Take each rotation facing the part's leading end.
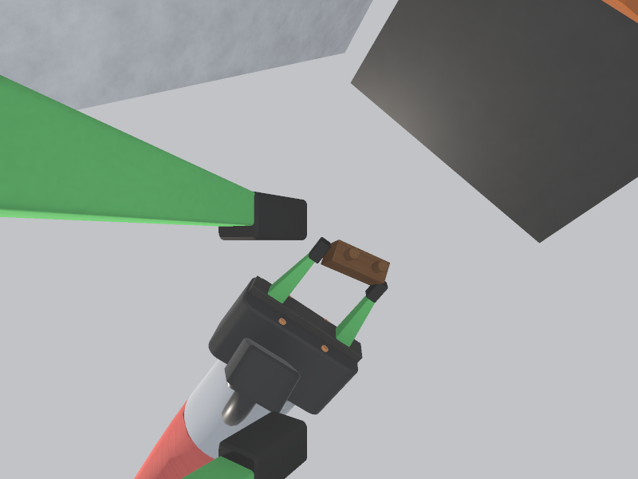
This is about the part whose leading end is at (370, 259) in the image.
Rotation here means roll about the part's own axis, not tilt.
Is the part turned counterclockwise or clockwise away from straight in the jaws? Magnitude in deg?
11.8° counterclockwise
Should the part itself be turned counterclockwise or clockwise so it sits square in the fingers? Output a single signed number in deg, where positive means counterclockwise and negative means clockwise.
-11.8
